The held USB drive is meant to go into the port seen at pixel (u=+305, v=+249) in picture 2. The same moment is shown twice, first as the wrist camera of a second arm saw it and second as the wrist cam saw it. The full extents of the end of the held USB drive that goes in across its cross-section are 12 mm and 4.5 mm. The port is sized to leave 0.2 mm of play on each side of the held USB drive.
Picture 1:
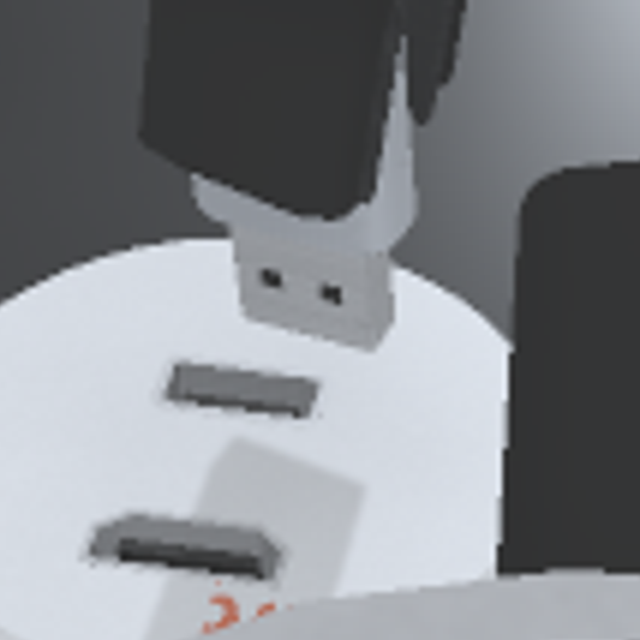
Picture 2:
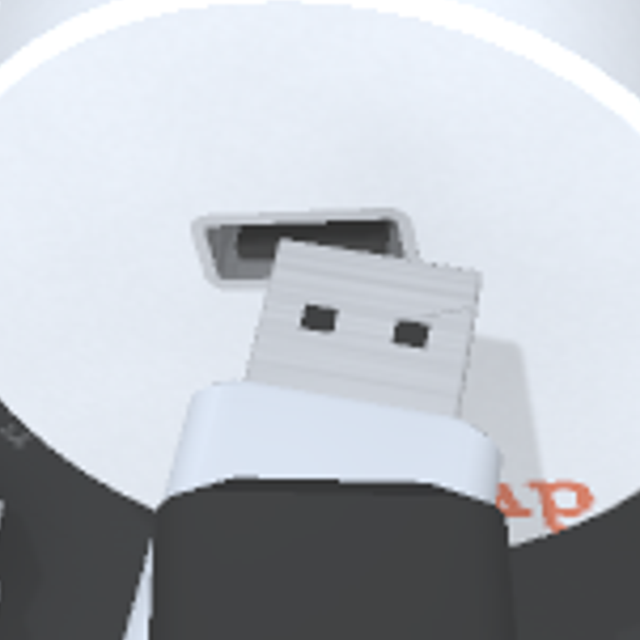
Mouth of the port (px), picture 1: (242, 390)
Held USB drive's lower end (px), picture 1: (319, 319)
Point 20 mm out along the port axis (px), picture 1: (232, 200)
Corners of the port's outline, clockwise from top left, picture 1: (176, 362), (321, 380), (309, 419), (161, 400)
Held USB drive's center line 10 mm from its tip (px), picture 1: (308, 228)
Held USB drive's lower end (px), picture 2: (378, 276)
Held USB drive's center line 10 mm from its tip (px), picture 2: (350, 410)
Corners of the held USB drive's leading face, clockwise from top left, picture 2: (280, 235), (483, 268), (476, 317), (278, 284)
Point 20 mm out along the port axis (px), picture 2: (256, 499)
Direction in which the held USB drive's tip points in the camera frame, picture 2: [0.22, -0.72, 0.66]
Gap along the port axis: 5.9 mm
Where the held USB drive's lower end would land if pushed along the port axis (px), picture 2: (389, 208)
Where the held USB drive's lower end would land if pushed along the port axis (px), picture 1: (320, 373)
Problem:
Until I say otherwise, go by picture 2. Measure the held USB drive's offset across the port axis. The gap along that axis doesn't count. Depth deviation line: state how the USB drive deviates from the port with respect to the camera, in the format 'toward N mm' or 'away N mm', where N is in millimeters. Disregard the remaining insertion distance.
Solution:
toward 4.9 mm
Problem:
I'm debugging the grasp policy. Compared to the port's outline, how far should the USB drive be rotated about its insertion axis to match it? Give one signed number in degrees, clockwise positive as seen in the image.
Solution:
-13°
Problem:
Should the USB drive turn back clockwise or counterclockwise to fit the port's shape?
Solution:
counterclockwise
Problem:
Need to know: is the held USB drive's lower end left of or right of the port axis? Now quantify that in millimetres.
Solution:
Right, 4.6 mm
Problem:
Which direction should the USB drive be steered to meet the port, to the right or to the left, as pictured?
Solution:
It should be steered to the left.
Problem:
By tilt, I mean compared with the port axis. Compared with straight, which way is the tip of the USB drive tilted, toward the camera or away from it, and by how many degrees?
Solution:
Toward the camera, 4°
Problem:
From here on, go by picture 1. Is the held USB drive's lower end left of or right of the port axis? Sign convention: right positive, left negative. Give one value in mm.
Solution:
6.5
